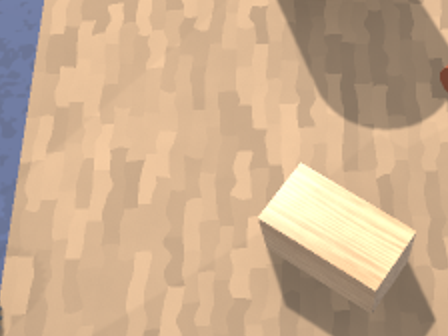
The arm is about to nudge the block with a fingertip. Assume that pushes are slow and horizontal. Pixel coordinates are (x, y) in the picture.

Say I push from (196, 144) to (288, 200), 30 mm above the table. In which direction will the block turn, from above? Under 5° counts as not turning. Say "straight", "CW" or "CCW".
straight
